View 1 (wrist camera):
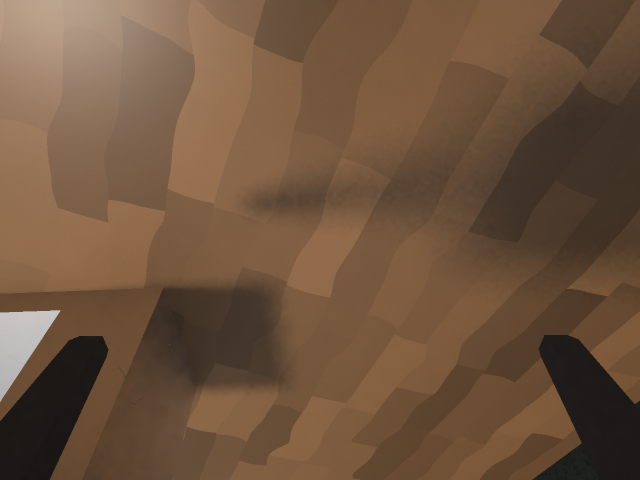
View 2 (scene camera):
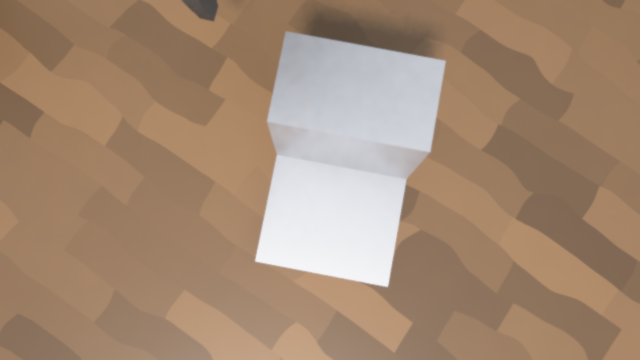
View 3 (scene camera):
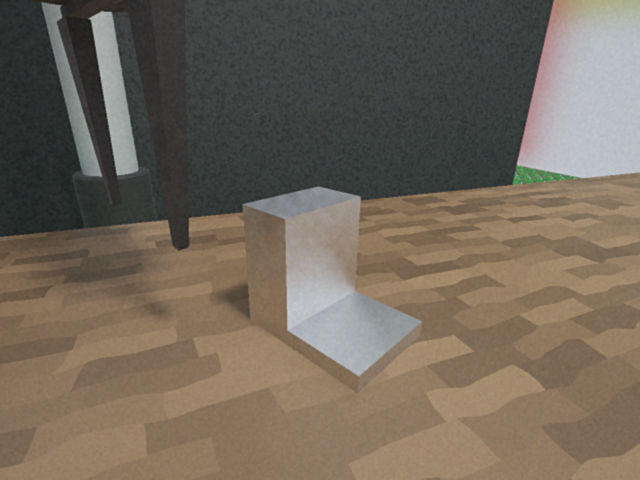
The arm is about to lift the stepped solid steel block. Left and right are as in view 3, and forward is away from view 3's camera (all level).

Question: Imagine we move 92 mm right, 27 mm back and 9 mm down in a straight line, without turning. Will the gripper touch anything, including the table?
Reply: No.
